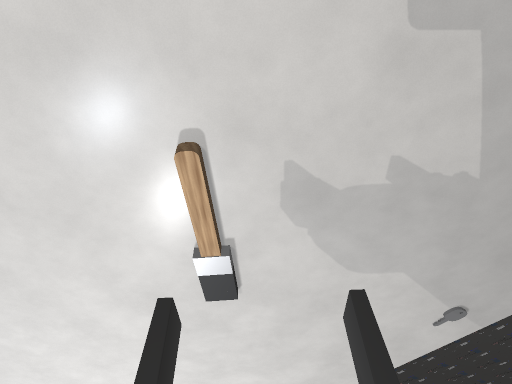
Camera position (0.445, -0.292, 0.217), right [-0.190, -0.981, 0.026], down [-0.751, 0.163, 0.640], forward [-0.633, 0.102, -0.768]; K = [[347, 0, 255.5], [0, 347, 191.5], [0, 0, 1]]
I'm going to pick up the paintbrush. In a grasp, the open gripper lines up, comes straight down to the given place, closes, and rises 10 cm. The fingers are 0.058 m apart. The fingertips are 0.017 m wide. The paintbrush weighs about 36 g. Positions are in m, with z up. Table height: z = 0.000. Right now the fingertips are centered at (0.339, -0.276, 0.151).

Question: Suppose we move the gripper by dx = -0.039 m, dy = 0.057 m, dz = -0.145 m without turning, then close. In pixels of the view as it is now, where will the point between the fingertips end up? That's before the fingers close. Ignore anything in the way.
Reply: (188, 172)

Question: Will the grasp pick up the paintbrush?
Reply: Yes.
